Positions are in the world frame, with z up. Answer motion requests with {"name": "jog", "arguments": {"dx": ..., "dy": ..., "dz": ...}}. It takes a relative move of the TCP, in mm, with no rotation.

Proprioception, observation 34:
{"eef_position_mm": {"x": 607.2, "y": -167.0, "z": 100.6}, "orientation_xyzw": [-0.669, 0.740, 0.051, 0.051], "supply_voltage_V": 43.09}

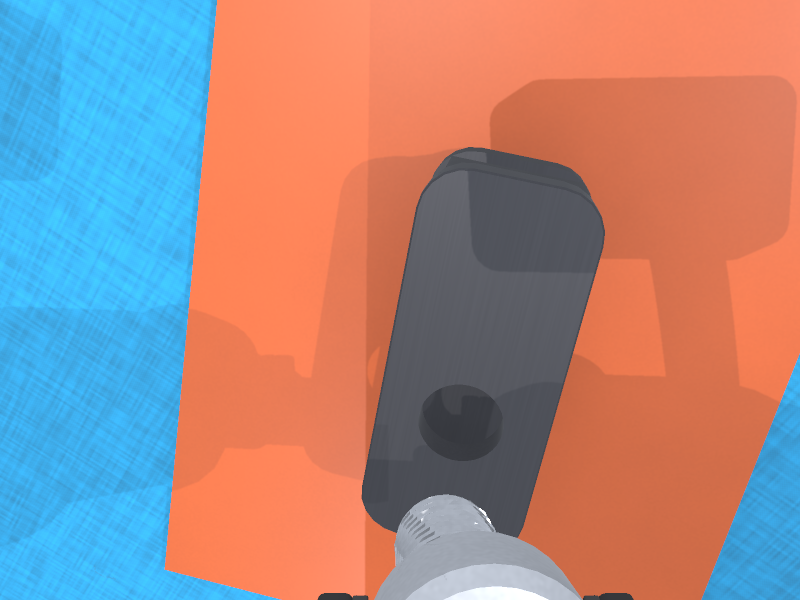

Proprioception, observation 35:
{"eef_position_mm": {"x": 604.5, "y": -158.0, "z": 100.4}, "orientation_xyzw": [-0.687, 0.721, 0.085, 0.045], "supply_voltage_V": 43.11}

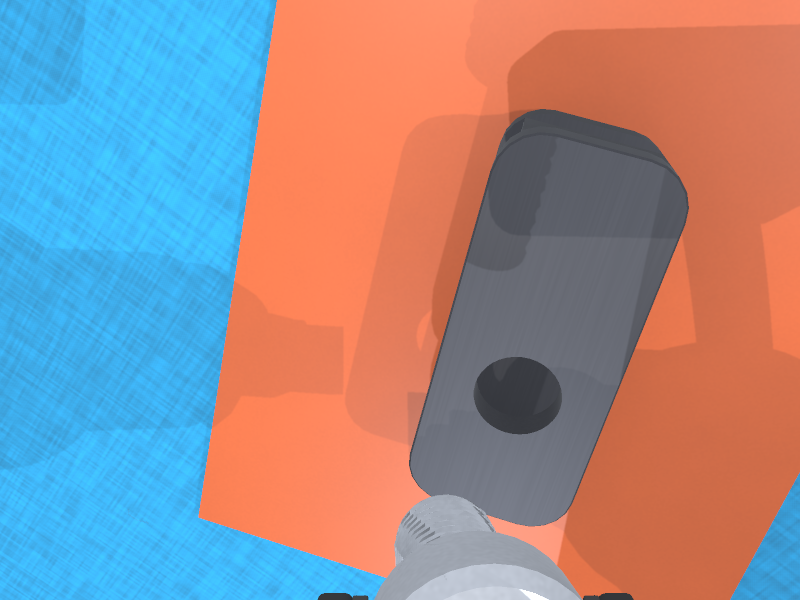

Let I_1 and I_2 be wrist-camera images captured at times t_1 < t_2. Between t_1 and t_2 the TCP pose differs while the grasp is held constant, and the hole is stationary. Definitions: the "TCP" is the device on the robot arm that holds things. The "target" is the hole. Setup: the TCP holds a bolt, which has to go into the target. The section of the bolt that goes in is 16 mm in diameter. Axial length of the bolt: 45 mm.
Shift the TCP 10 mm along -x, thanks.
{"name": "jog", "arguments": {"dx": -10.0, "dy": 0.0, "dz": 0.0}}
